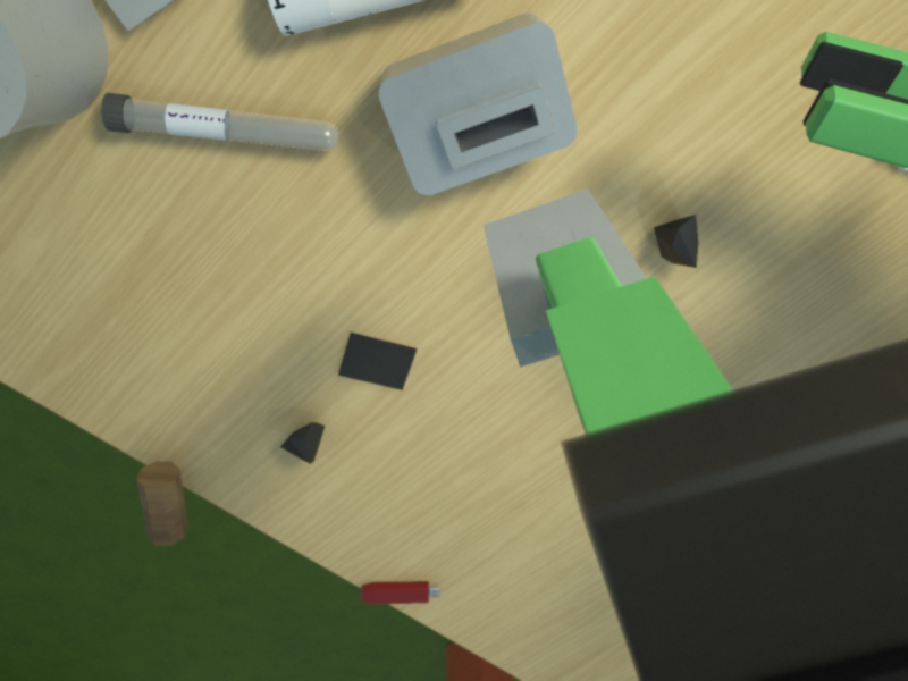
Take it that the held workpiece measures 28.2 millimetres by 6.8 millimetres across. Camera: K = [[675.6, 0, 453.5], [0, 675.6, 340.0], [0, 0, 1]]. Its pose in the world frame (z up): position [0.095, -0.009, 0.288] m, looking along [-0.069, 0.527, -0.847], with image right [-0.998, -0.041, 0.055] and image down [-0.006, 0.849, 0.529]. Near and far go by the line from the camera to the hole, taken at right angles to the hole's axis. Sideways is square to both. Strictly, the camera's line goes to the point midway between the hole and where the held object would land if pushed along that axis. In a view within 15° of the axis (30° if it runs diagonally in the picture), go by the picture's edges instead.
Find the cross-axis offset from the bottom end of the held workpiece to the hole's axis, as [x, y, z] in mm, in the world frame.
[3.4, -4.1, 0.0]

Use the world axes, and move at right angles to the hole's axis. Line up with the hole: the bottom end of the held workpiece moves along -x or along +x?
+x

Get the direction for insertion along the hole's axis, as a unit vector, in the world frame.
[0.00, 0.00, -1.00]

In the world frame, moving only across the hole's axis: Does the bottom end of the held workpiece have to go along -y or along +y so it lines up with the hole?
-y

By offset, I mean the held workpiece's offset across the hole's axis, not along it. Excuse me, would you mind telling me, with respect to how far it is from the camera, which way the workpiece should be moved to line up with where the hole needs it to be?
Nearer the camera

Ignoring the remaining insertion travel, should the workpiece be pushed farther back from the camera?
No.

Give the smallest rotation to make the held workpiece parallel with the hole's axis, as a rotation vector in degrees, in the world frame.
[0, 0, 0]

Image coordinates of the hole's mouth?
[496, 129]

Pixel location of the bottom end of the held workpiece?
[538, 218]

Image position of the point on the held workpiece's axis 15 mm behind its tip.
[548, 241]

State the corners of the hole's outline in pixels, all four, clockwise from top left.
[453, 133], [533, 104], [538, 125], [460, 153]

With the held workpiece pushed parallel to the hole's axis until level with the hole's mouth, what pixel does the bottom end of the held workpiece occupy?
[505, 141]

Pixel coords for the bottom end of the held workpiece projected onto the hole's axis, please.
[526, 203]

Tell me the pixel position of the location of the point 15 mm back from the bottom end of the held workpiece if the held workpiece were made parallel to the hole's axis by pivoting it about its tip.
[548, 241]
